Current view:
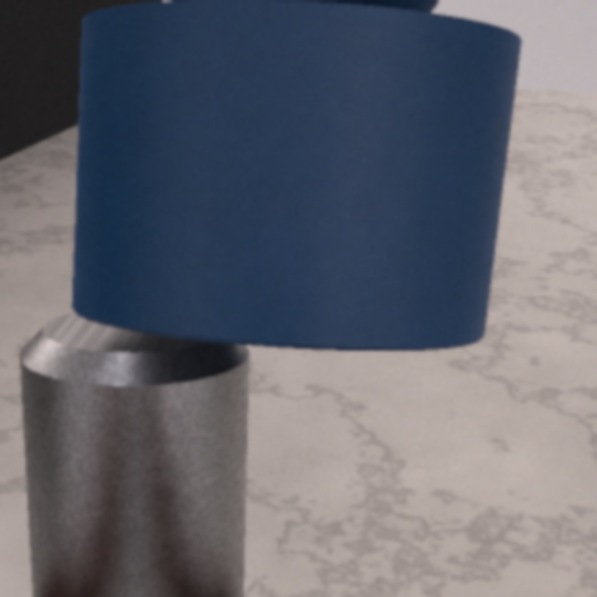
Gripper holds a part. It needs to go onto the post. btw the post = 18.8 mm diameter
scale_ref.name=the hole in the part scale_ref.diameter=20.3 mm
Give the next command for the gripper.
Tilt the part's tail end 3.3° to the left and 8.1° toward the viewer, pivoting on its leading end. Shift the part 10.9 mm to the left and 7.4 mm away from the viewer. Then push it straight on.

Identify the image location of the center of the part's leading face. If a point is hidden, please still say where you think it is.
[275, 321]

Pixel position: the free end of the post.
[134, 327]

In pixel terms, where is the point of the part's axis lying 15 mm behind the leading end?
[292, 110]

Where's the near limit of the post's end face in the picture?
[128, 352]

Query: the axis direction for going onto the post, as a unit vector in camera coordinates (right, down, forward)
[0.01, 0.92, 0.39]

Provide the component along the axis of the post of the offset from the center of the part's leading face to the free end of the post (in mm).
2.4

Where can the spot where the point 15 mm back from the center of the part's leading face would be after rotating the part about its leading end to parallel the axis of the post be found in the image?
[281, 110]

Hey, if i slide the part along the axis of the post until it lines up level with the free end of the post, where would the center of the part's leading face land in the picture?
[274, 353]

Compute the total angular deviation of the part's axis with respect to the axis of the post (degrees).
8.7
